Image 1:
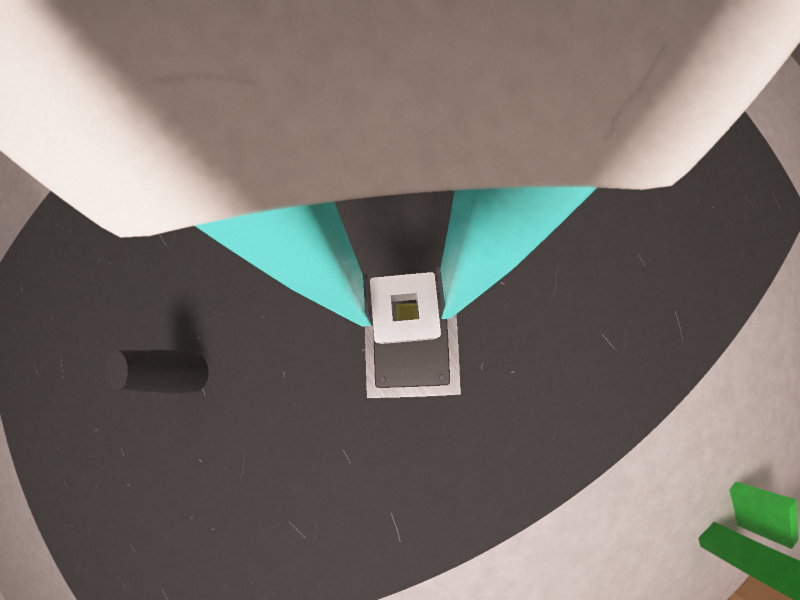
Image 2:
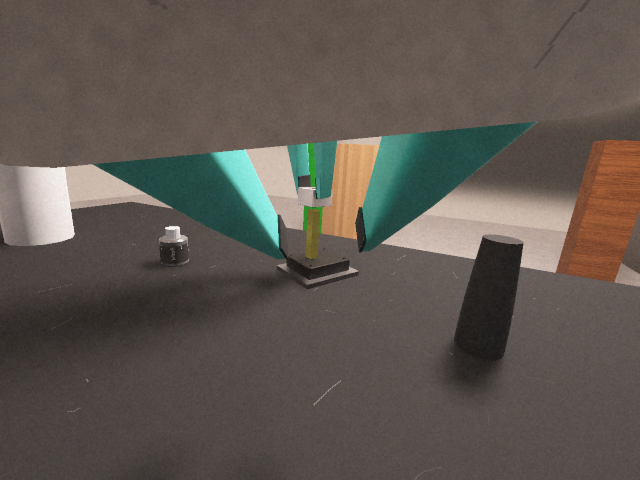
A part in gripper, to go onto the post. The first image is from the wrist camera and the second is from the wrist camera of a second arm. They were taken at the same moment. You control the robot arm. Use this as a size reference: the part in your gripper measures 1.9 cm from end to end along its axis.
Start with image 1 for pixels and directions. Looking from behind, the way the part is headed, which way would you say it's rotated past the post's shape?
Counterclockwise.
